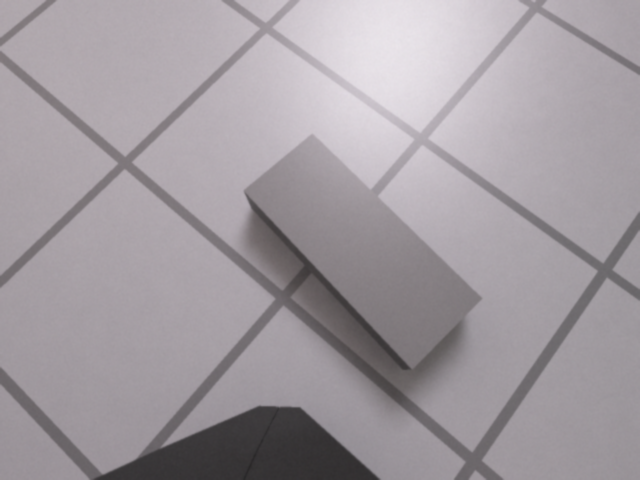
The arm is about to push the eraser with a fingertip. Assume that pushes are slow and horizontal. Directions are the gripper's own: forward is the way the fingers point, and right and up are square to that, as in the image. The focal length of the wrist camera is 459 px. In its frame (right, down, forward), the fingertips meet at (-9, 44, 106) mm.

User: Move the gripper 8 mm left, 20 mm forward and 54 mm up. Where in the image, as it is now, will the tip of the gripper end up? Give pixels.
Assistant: (262, 194)

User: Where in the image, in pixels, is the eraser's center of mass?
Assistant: (356, 249)

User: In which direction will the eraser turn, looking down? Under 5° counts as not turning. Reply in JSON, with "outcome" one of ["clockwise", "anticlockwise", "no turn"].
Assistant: {"outcome": "clockwise"}

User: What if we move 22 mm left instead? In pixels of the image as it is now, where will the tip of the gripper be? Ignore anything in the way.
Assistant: (186, 426)
